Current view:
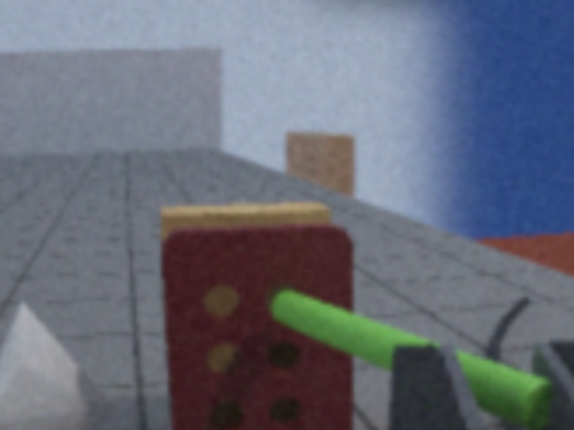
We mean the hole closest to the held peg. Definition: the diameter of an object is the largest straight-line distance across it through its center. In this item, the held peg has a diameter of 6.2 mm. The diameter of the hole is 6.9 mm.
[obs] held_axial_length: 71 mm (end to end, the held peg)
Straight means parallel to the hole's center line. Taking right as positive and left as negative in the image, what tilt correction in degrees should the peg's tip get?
16°
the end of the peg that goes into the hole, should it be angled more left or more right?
right
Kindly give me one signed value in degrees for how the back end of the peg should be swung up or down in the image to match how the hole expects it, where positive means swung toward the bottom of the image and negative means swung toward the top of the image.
+3°
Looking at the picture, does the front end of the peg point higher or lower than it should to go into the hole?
lower
